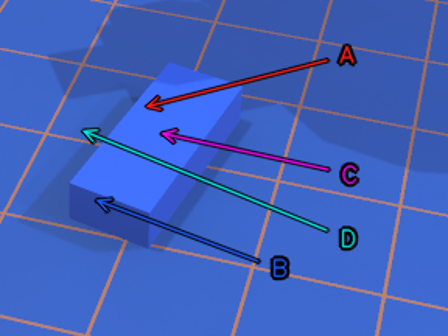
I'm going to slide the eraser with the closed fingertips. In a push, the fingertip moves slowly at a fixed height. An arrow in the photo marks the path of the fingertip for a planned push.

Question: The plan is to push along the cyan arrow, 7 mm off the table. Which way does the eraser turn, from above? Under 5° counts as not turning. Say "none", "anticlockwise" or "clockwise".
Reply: clockwise

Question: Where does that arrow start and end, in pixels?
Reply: From [326, 230] to [84, 131]
